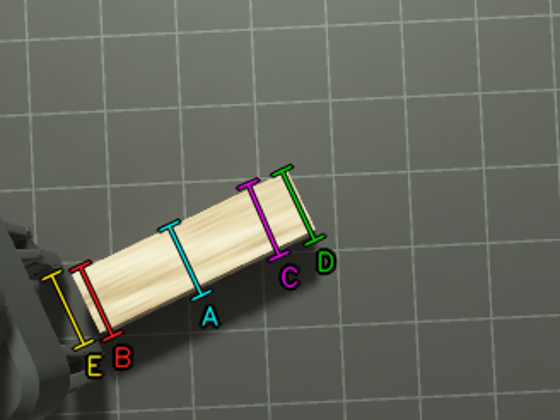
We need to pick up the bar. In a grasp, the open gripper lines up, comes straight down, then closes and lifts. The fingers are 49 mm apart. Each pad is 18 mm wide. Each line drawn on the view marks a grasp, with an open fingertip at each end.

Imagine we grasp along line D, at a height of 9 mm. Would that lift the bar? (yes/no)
yes
